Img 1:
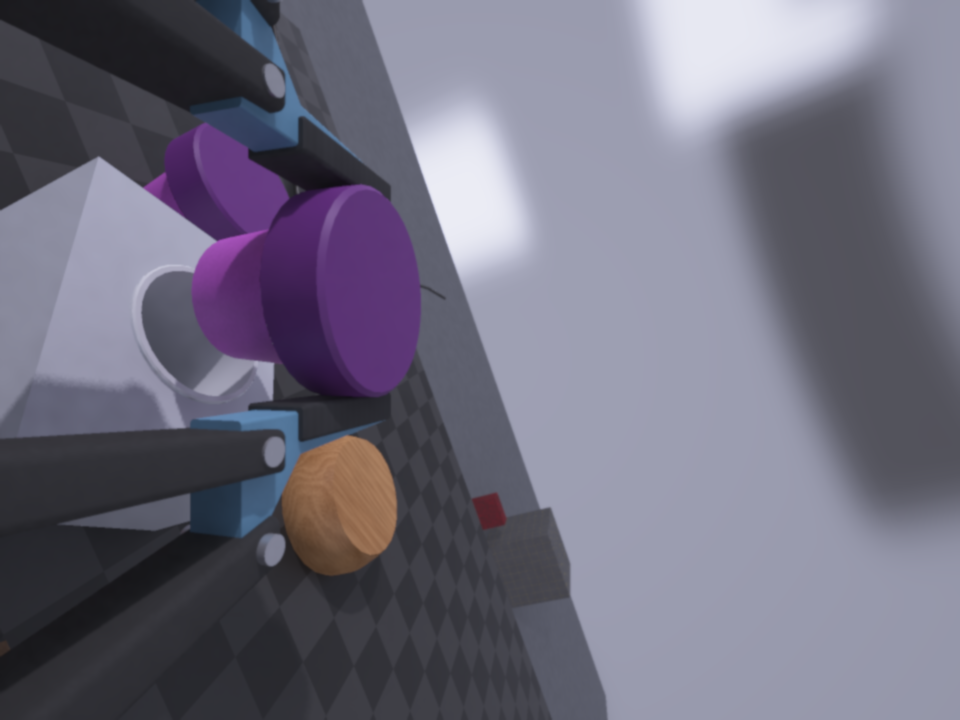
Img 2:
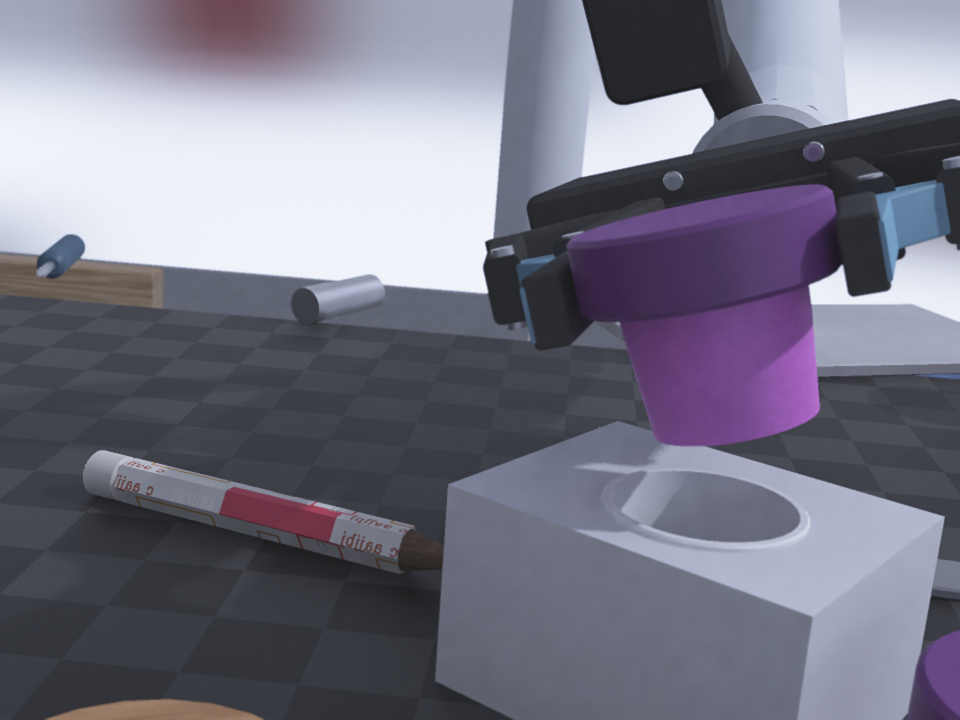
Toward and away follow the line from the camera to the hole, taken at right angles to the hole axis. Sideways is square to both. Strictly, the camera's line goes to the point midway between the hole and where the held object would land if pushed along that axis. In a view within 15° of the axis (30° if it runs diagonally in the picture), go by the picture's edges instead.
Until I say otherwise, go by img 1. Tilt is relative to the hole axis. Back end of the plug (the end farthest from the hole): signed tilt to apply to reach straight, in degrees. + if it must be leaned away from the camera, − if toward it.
8°
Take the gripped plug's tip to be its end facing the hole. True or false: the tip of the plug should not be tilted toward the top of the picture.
True
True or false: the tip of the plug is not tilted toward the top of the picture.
False
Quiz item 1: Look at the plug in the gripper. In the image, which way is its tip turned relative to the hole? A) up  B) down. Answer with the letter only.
A
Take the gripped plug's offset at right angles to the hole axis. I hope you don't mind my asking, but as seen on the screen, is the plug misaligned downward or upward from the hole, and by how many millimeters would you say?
Upward, 4.0 mm
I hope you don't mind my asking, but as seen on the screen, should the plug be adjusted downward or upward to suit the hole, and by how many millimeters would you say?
Downward, 4.0 mm
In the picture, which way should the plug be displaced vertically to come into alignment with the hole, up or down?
Down
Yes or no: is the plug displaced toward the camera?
Yes
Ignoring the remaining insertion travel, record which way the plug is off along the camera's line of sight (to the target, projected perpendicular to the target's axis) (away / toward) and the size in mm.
Toward, 1.1 mm
